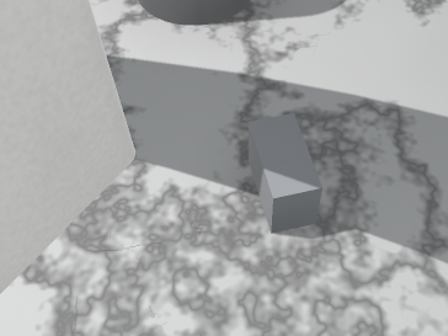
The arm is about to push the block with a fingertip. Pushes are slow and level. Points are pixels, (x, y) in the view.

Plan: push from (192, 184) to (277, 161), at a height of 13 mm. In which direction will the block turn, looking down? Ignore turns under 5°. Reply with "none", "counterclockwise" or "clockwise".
clockwise
